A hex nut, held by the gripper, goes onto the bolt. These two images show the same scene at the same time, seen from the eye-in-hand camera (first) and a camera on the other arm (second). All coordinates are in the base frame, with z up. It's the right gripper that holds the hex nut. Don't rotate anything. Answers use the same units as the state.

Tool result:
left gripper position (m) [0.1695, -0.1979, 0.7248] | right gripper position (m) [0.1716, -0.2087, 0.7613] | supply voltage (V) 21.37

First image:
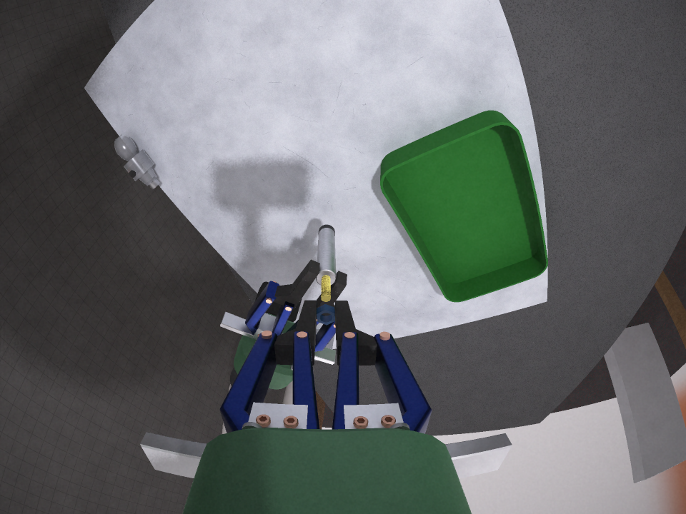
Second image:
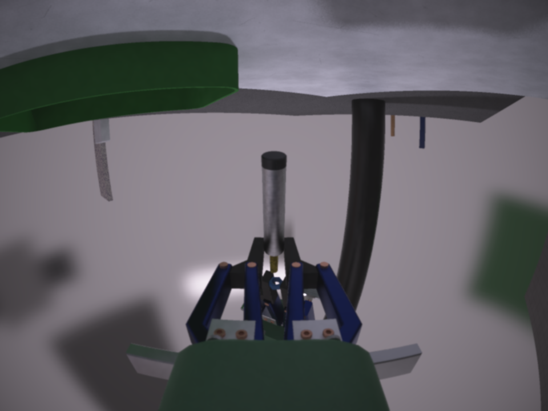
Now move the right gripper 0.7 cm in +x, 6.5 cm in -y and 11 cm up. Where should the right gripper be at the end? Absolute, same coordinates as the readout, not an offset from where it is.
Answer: [0.1786, -0.2737, 0.8713]
